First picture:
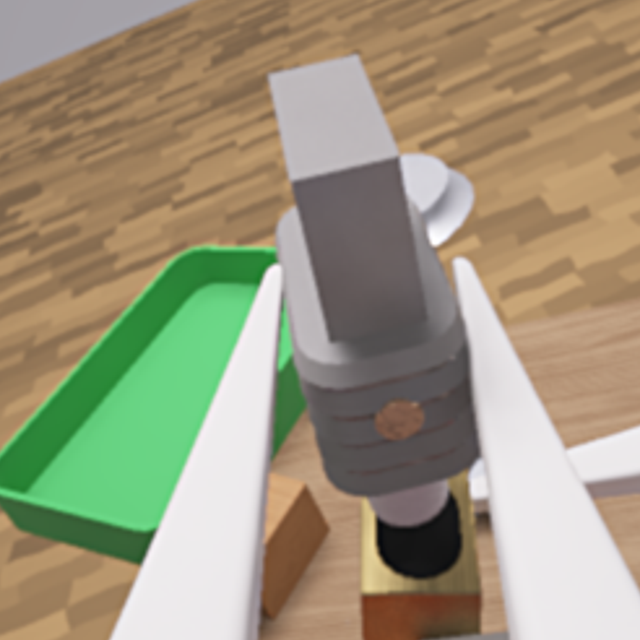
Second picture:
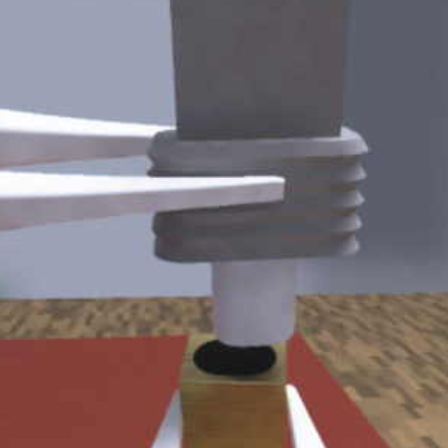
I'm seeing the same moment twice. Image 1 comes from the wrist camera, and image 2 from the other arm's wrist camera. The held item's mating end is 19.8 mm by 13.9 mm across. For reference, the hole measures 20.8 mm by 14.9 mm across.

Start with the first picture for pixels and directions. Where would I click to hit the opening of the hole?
[417, 525]
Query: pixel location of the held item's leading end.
[404, 480]
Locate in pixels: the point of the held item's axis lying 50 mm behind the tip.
[355, 244]
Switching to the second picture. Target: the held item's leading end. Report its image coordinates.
[253, 332]
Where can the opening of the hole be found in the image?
[234, 356]
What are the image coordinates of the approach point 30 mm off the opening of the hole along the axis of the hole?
[230, 247]
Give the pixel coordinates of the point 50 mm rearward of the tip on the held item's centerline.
[255, 116]
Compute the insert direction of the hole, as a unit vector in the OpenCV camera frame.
[0.03, 0.82, 0.56]
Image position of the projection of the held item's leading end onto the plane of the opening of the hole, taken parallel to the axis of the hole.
[253, 351]
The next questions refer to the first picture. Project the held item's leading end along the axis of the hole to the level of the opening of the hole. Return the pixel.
[404, 503]
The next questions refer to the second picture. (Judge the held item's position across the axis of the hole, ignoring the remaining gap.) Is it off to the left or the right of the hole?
right
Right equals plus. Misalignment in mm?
5 mm
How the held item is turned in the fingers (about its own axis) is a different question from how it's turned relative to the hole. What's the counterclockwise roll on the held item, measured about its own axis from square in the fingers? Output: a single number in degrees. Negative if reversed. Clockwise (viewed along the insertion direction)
+8.7
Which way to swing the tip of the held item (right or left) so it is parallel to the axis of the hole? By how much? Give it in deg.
Right, 1.1 degrees
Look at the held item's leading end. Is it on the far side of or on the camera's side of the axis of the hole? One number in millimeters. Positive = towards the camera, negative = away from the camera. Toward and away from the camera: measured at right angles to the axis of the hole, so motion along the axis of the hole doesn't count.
-2
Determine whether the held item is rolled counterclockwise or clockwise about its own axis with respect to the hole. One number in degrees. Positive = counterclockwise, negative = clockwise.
+10.2
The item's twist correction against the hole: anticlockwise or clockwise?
The twist correction is clockwise.
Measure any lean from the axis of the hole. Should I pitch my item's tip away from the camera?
Yes.
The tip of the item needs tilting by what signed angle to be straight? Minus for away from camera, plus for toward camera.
-7.6°
